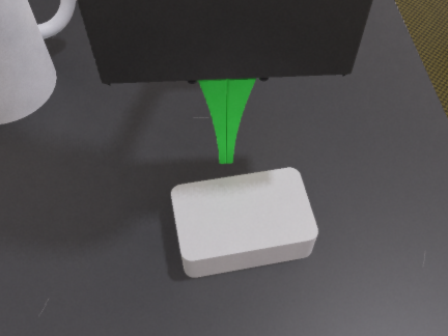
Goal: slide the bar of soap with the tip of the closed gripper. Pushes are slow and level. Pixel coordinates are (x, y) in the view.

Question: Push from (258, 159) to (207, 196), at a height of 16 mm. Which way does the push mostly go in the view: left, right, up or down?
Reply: left

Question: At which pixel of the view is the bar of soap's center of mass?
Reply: (242, 221)

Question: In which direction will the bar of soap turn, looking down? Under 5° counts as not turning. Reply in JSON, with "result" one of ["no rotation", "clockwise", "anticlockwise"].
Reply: {"result": "anticlockwise"}
